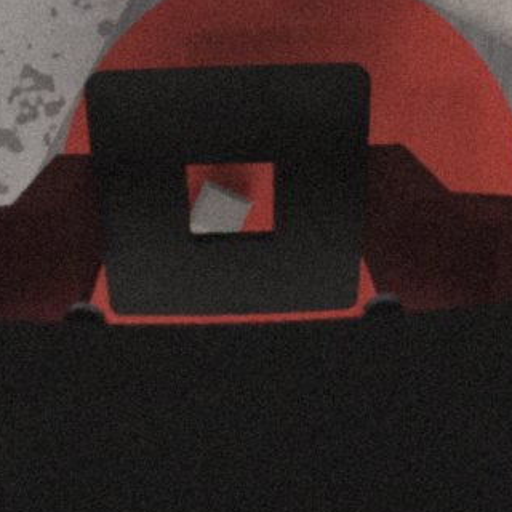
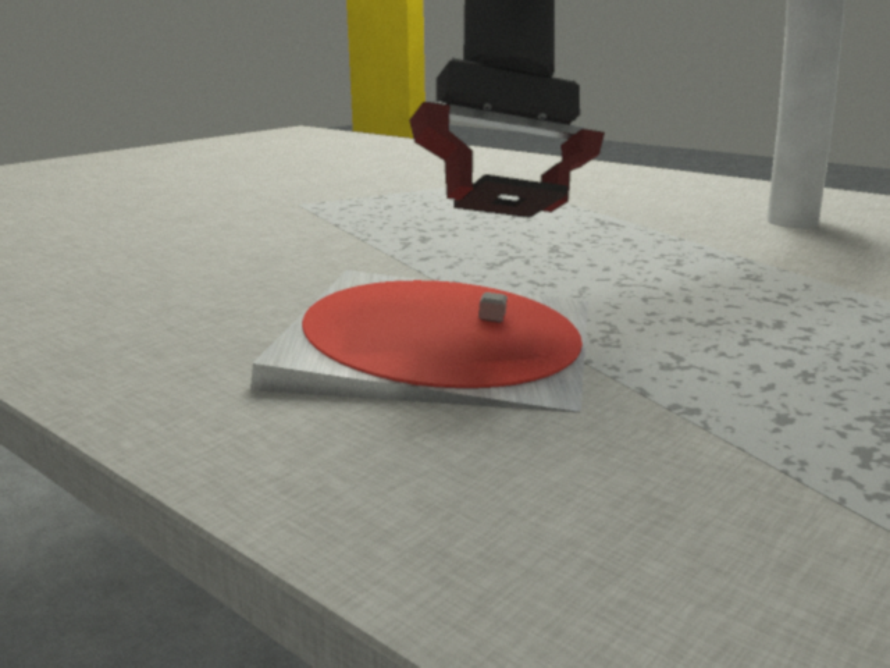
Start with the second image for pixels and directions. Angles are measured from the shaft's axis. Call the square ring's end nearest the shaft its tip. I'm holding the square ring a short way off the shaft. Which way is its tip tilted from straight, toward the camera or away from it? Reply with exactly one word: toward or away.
toward
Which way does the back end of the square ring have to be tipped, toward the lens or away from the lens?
Toward the lens
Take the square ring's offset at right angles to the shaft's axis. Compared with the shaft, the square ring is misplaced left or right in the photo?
Right
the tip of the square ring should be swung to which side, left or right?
left
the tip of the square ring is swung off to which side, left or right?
right
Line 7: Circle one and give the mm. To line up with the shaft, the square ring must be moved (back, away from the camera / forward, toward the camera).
Forward, toward the camera, 1.9 mm
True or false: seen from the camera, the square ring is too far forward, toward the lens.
False
